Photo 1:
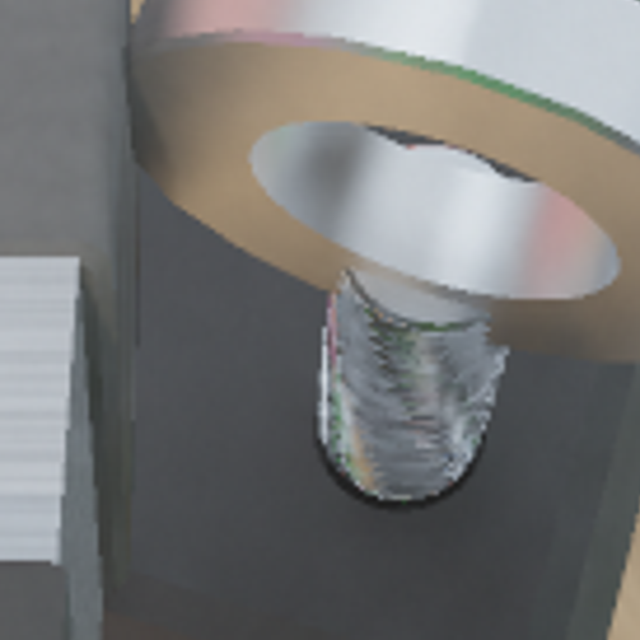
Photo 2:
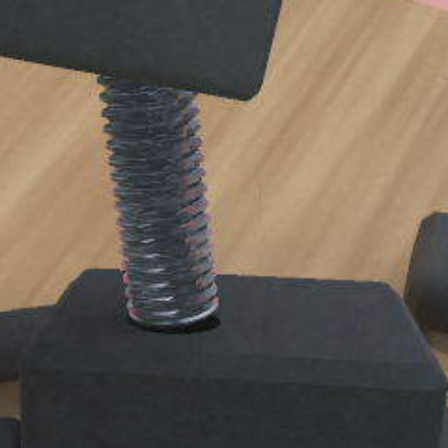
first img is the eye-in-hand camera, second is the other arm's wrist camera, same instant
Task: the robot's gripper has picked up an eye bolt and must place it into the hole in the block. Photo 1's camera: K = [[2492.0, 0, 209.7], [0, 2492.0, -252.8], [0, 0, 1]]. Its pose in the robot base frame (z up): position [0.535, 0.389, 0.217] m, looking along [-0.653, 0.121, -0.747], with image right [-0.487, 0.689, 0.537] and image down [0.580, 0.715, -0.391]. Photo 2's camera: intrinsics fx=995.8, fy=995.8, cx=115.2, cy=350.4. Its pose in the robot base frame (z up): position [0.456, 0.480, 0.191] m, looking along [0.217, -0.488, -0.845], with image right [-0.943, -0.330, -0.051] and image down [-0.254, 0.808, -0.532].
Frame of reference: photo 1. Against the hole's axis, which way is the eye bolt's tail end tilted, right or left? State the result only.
Right

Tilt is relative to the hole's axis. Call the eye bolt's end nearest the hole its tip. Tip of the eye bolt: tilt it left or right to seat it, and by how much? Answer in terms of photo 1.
Right by 4°

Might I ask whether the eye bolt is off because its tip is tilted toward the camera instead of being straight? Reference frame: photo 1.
No

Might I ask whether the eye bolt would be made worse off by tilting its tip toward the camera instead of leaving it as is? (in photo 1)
No
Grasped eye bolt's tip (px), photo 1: (399, 421)
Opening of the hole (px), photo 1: (399, 429)
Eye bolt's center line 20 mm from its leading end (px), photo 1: (425, 283)
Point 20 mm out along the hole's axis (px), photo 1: (384, 218)
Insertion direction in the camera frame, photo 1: [0.09, 0.65, 0.75]
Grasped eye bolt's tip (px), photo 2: (173, 311)
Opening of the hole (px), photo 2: (173, 320)
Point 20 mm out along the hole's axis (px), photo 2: (181, 81)
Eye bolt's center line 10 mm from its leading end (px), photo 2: (160, 199)
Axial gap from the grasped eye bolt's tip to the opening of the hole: 0.8 mm
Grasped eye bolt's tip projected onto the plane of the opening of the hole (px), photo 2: (173, 320)
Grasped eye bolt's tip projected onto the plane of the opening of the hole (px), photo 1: (400, 429)
